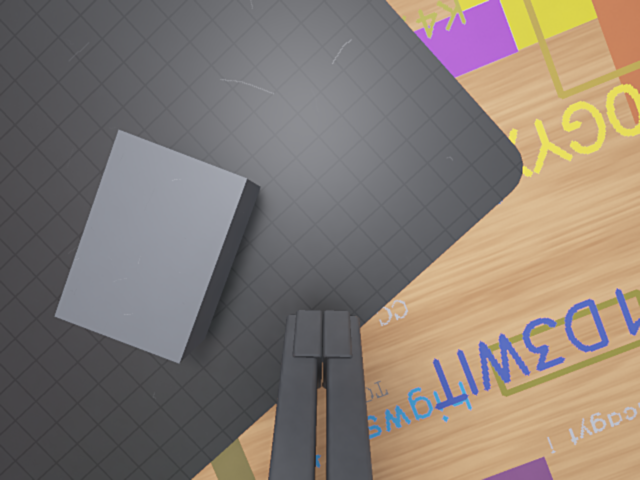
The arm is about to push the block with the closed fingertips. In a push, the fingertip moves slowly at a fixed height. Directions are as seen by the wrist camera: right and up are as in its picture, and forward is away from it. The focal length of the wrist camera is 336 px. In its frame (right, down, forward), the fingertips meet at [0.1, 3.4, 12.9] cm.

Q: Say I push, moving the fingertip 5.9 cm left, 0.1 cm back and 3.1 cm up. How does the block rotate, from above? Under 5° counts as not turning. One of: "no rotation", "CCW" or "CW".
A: no rotation
